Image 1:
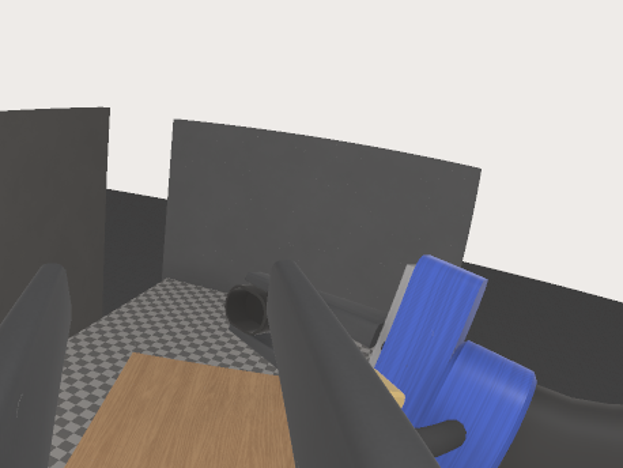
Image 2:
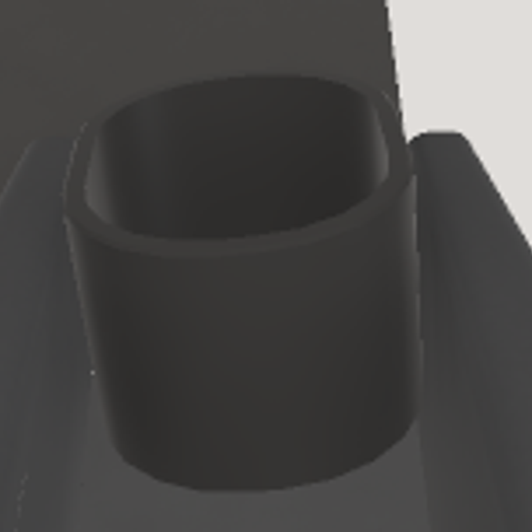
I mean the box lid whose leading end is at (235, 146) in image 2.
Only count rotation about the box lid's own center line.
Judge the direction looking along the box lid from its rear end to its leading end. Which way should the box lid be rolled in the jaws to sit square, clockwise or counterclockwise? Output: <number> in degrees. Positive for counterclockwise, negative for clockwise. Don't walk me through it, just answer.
0.7
